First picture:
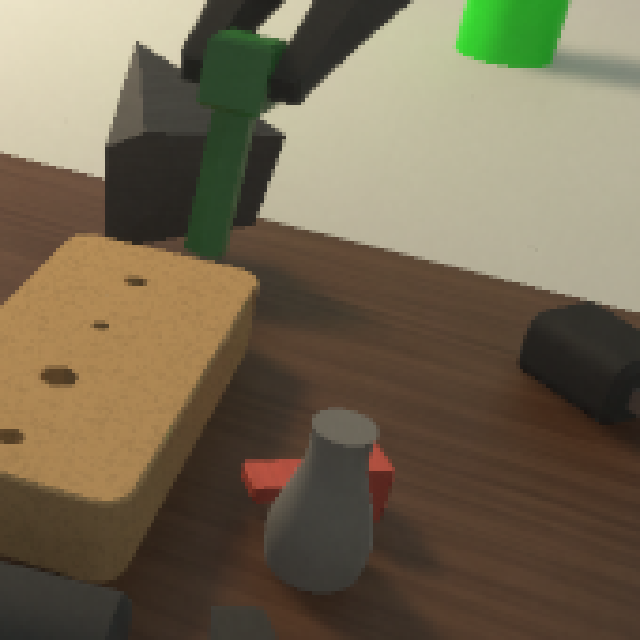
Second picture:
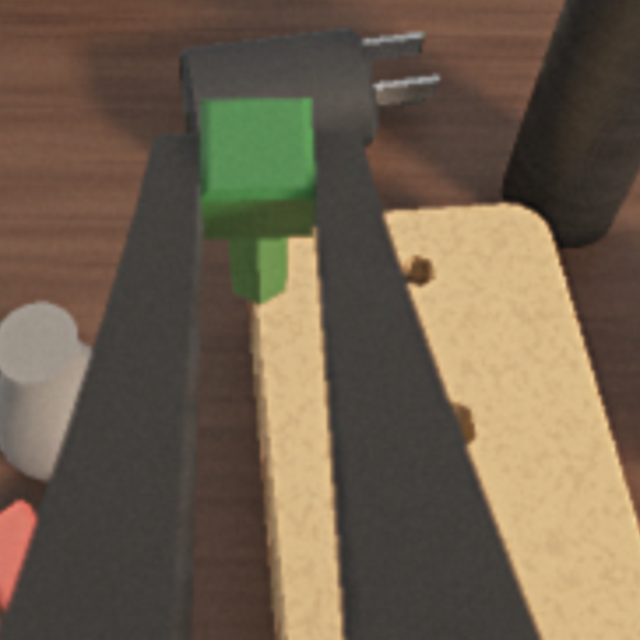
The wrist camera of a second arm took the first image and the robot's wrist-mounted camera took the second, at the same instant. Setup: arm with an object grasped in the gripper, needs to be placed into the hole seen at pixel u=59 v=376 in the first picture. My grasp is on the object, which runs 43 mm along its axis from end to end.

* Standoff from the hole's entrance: 44 mm
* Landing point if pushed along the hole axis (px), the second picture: (255, 394)
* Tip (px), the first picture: (205, 250)

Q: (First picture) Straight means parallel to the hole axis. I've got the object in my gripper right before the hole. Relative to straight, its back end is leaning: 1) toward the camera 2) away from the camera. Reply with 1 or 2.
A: 2

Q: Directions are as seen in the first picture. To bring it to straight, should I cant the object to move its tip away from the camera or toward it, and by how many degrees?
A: Tip away from the camera, 6°
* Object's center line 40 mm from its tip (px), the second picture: (256, 154)

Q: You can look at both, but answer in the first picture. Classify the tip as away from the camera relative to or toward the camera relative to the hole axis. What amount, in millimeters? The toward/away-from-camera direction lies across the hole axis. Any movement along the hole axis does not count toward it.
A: Toward, 17 mm

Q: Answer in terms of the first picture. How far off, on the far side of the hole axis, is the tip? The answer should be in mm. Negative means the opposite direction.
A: -17
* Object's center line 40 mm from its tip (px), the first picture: (248, 51)
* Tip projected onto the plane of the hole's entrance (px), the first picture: (178, 427)
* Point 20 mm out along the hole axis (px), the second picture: (466, 379)
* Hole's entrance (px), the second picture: (448, 425)
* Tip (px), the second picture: (259, 275)
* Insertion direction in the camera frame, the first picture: [-0.07, 0.82, 0.57]
